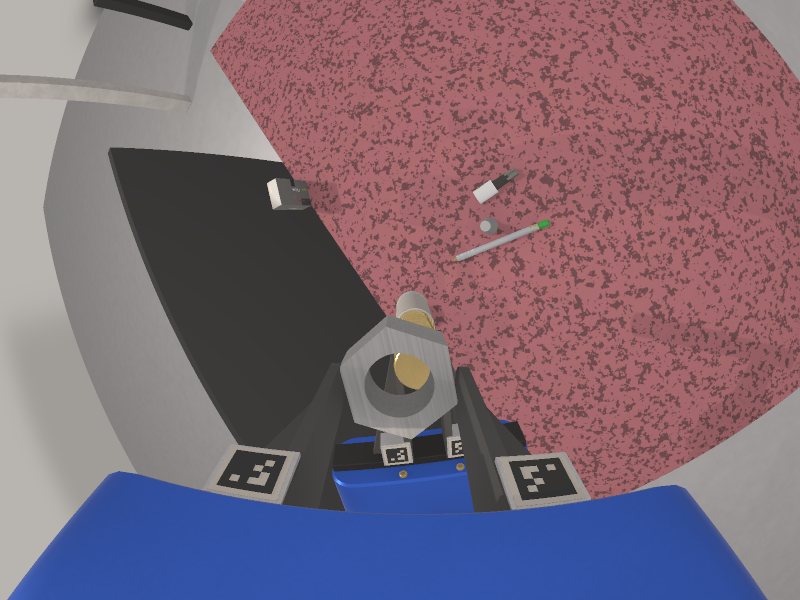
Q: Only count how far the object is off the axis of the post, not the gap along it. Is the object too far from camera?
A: No

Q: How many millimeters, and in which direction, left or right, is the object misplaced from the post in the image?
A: 9 mm, left

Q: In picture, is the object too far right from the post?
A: No
